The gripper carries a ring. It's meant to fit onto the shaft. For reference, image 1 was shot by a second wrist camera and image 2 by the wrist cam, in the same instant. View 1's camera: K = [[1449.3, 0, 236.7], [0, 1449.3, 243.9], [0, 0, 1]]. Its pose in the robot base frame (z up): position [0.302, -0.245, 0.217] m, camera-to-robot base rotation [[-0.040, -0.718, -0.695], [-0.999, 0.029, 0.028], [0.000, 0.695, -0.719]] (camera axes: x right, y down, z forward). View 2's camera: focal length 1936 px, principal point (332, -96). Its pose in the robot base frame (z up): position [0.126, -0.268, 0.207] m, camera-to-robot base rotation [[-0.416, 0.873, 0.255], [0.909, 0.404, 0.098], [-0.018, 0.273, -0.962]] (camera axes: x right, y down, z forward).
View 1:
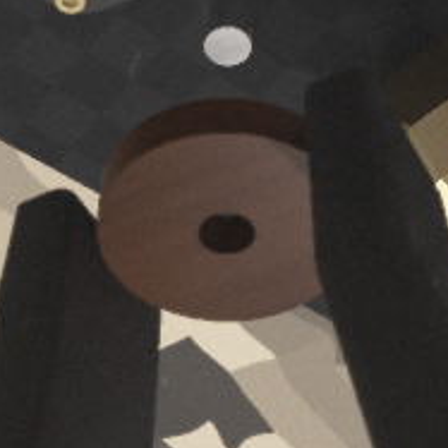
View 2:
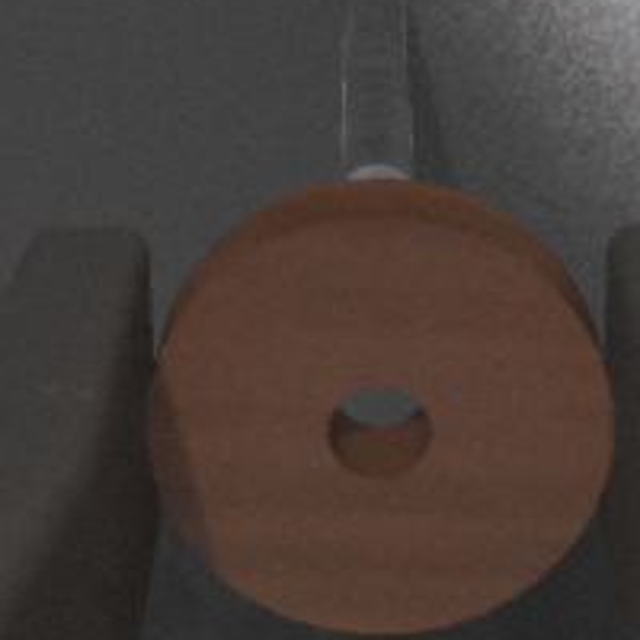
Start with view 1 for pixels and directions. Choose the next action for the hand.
It's lined up and straight, so guide it straight on.
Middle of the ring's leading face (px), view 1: (227, 195)
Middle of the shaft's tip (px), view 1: (227, 46)
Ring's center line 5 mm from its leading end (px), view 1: (226, 224)
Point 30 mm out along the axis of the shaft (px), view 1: (226, 198)
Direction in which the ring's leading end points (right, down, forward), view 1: [0.00, -0.70, 0.72]
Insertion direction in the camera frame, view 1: [0.00, -0.70, 0.72]
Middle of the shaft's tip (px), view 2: (377, 199)
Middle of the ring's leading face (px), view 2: (378, 381)
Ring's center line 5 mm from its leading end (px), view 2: (379, 420)
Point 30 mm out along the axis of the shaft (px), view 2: (379, 387)
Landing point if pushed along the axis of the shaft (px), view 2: (377, 198)
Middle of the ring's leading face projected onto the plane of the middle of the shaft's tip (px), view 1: (228, 47)
